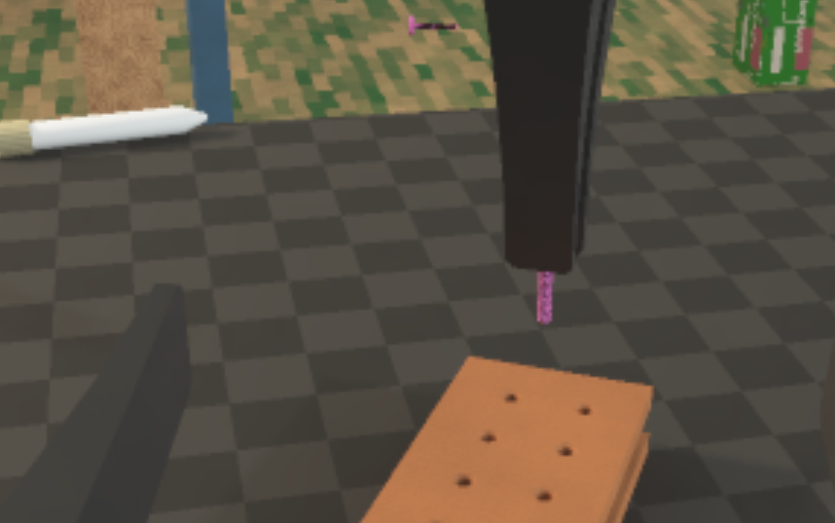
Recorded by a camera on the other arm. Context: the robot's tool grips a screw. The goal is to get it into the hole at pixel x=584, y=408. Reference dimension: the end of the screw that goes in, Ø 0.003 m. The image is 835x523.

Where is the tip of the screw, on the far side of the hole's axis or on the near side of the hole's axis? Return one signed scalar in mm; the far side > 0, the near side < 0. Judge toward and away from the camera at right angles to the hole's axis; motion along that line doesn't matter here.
-1
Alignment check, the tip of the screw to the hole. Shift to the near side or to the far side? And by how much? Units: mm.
1 mm to the far side
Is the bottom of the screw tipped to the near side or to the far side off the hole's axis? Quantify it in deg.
1 degree to the near side
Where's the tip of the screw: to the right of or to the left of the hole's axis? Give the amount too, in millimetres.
10 mm left
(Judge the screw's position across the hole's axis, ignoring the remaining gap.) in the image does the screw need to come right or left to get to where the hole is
right
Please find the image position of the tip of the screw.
(544,319)
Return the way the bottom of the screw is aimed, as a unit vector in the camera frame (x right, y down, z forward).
[-0.05, 0.89, 0.45]
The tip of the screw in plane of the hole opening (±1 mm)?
no
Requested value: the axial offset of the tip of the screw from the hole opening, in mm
22
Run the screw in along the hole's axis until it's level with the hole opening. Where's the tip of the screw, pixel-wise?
(540,408)
